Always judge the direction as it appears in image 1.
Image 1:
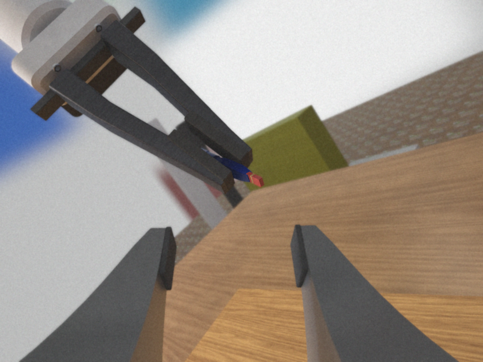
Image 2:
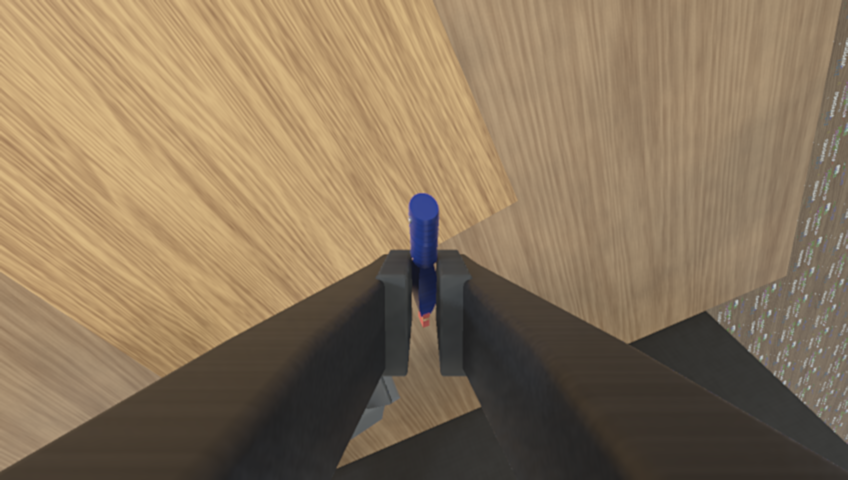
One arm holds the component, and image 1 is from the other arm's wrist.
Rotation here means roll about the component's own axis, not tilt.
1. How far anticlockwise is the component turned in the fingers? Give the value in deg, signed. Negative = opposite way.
-21.0
